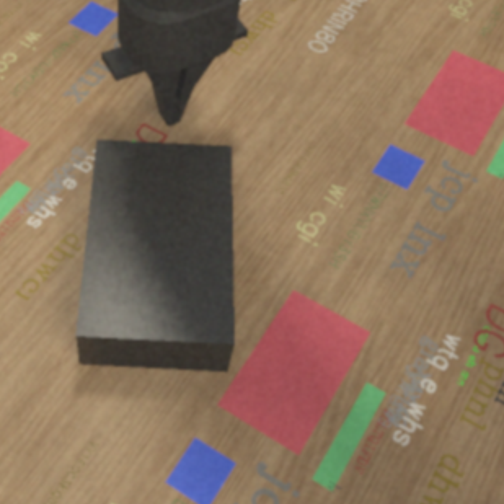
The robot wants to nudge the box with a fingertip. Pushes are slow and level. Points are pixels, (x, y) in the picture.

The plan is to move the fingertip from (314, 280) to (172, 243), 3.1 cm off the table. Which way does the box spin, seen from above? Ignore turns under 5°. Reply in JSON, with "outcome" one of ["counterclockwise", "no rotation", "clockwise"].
{"outcome": "no rotation"}
